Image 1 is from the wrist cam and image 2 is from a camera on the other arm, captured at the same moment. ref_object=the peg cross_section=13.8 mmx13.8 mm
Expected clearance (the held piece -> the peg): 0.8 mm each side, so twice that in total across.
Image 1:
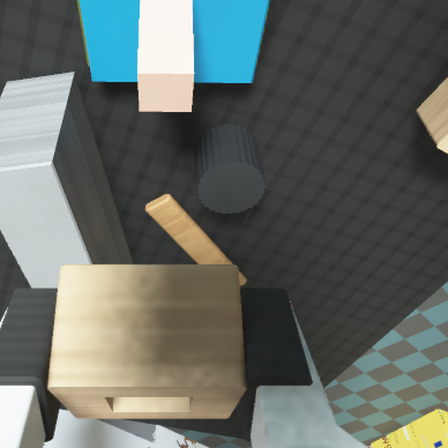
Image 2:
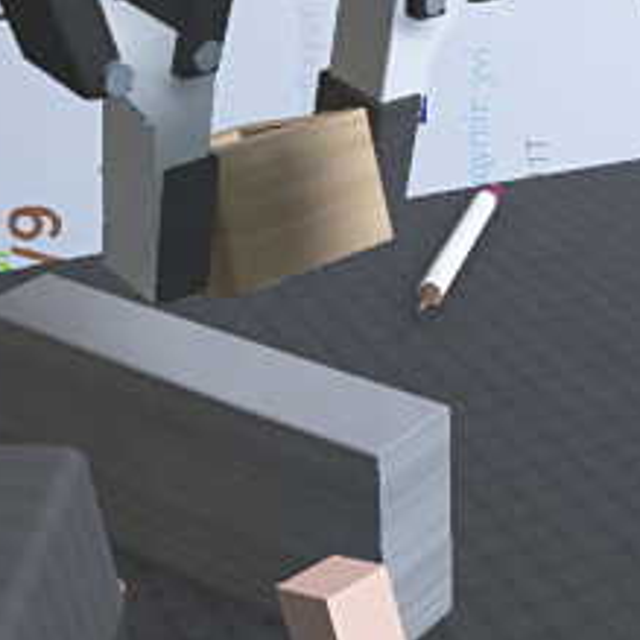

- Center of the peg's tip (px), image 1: [165, 93]
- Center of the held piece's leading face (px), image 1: [151, 296]
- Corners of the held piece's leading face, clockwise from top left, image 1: [58, 263], [239, 263], [223, 321], [84, 321]
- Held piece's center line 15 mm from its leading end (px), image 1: [150, 368]
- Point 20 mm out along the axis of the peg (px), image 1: [165, 158]
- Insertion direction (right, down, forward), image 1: [0.00, -0.88, 0.47]
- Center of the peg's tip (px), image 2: [330, 576]
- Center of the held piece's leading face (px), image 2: [260, 267]
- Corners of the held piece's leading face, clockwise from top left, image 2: [127, 296], [274, 242], [397, 237], [243, 297]
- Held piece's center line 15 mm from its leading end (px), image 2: [239, 178]
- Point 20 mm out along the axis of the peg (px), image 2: [301, 468]
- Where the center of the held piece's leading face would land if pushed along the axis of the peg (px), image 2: [338, 569]
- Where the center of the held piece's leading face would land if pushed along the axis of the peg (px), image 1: [155, 96]
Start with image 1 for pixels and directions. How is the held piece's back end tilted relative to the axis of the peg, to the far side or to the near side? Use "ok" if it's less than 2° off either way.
ok
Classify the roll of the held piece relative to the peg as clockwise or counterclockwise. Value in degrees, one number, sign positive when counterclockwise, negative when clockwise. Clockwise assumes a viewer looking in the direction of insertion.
1
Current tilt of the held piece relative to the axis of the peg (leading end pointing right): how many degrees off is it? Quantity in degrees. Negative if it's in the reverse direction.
0
